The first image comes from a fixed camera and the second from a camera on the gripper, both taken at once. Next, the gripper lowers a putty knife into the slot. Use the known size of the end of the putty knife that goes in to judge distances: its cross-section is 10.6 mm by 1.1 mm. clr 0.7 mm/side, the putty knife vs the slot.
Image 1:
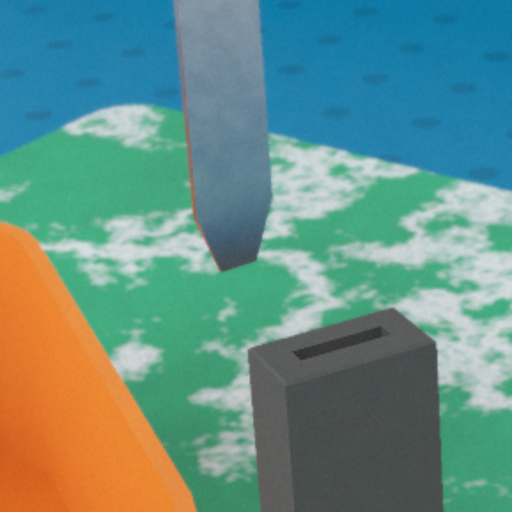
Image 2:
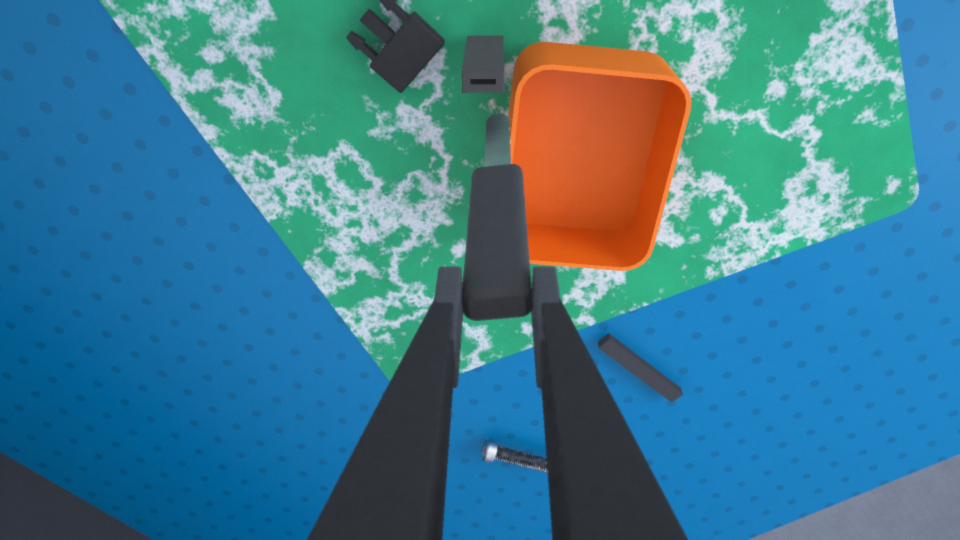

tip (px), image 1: (237, 266)
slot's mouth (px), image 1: (341, 343)
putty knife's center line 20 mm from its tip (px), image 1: (225, 114)
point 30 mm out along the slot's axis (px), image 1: (327, 109)
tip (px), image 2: (497, 114)
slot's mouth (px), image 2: (483, 81)
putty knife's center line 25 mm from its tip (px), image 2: (497, 133)
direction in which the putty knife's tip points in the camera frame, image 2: [0.01, -0.54, 0.84]
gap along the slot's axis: 6.5 mm
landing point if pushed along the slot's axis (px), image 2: (497, 109)
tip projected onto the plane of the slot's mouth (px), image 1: (241, 313)

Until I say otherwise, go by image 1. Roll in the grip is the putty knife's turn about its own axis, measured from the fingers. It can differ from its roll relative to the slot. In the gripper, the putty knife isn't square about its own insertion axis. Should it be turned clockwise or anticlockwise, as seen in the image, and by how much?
clockwise, 6°

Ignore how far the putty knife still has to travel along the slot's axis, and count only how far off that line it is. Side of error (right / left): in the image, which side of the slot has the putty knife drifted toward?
Left

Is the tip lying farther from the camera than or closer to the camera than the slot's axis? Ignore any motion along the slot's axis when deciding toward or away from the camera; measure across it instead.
farther

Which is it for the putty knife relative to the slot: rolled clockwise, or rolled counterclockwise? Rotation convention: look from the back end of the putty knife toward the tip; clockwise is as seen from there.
counterclockwise

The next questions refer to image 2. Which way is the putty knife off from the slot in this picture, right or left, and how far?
Right, 7.4 mm

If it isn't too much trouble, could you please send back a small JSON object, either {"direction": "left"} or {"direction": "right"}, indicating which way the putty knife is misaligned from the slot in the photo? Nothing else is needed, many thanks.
{"direction": "right"}

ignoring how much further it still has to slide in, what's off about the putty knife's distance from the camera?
it's too far

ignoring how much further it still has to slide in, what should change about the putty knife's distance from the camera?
make it closer
